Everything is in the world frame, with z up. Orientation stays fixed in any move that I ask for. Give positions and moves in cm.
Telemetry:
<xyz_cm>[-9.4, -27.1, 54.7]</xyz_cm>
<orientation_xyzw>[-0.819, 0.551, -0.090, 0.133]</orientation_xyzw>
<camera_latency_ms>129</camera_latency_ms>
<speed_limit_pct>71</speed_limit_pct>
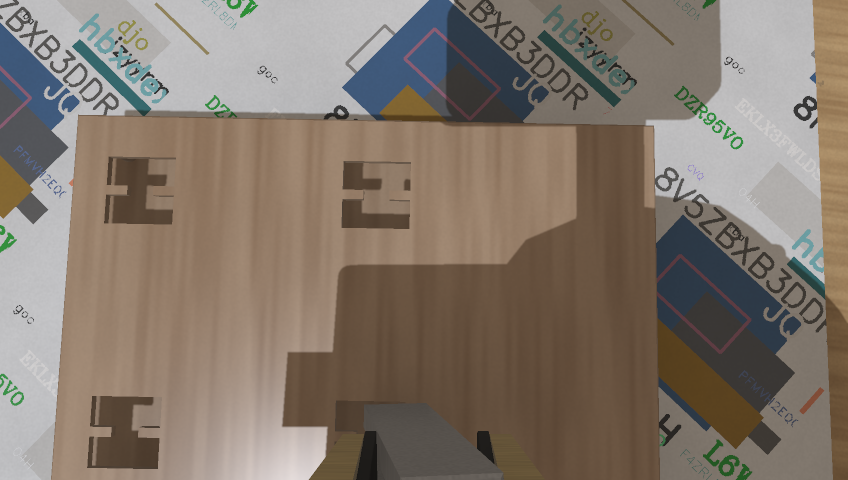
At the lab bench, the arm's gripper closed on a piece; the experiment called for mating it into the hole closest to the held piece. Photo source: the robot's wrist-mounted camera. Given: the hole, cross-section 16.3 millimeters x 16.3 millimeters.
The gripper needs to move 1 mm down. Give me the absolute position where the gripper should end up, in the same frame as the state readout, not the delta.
[-9.4, -27.1, 54.6]
